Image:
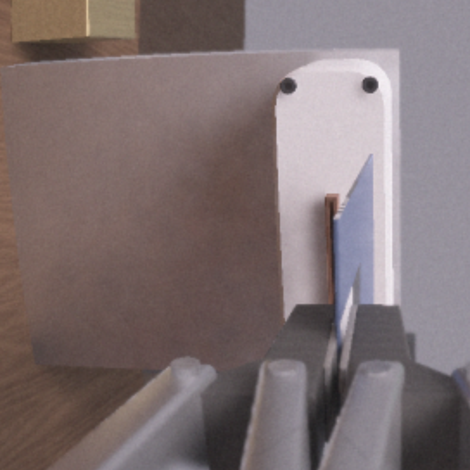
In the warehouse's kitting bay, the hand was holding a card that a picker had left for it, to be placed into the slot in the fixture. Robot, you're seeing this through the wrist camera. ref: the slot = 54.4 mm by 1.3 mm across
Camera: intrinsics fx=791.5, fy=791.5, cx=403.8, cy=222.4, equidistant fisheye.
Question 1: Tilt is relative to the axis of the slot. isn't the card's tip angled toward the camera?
no

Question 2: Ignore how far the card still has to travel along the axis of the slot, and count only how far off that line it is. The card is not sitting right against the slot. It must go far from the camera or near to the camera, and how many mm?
Far from the camera, by 19.4 mm.

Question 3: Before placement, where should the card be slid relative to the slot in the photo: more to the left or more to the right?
It should be slid more to the left.

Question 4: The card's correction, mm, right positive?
-8.8 mm

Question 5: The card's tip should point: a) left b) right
a
